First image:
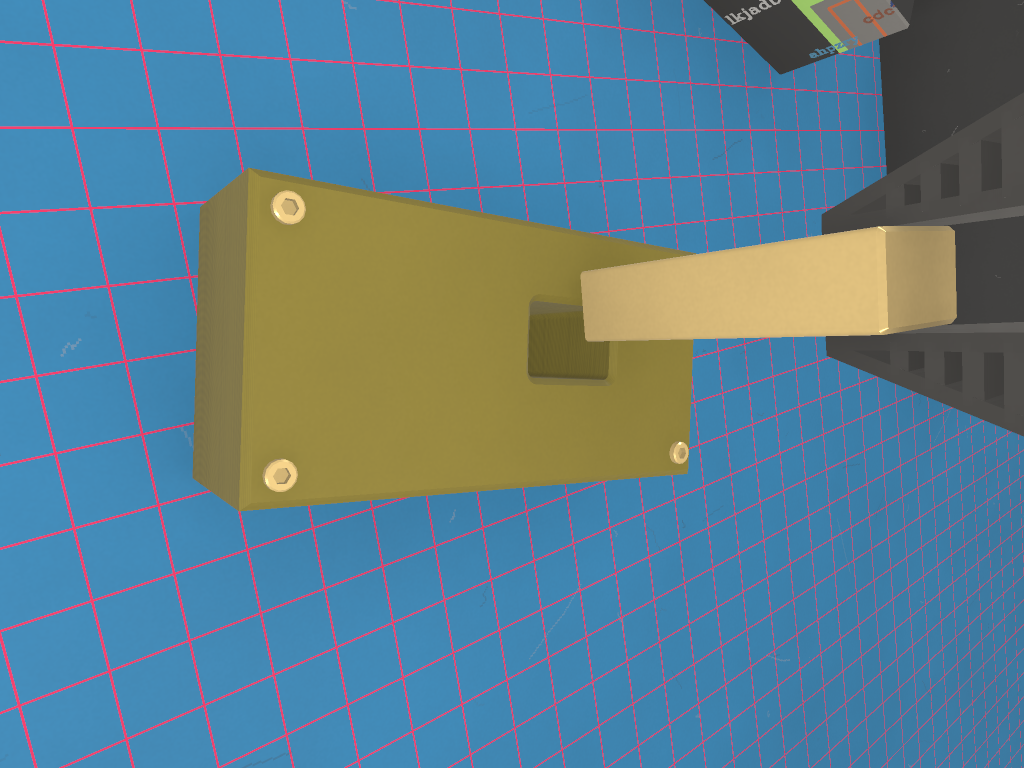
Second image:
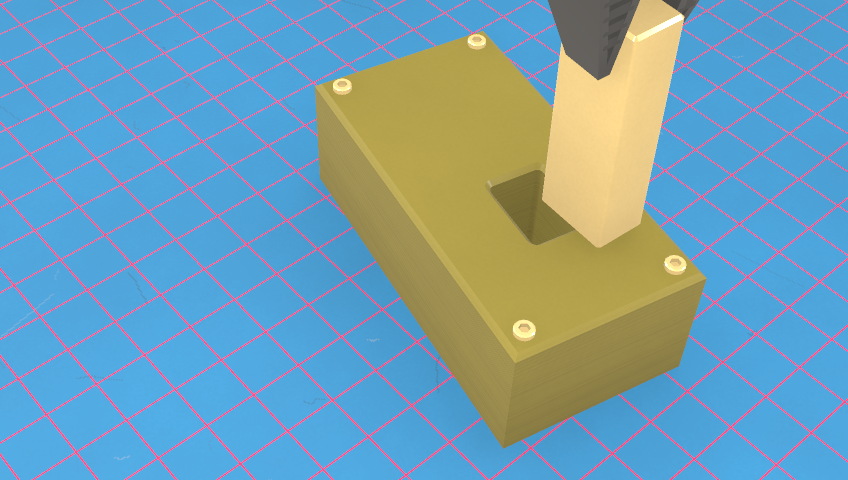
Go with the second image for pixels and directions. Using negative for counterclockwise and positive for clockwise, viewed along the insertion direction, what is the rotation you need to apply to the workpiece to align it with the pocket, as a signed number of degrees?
+8°
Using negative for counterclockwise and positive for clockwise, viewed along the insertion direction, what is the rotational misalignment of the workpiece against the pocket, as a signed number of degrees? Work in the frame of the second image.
-8°
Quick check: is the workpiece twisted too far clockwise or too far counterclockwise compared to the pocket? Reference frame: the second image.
counterclockwise
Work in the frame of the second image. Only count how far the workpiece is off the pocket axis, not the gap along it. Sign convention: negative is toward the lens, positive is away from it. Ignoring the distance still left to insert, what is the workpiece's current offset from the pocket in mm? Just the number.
-2.2
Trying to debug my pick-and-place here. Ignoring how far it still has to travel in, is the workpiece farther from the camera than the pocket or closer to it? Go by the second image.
Closer
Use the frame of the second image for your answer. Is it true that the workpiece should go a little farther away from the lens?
Yes
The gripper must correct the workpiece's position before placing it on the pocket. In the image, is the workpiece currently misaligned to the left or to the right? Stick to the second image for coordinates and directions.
To the right
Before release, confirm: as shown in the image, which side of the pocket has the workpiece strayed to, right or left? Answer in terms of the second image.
Right
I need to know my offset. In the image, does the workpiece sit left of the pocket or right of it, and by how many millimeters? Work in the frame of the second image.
Right of it, 12.9 mm
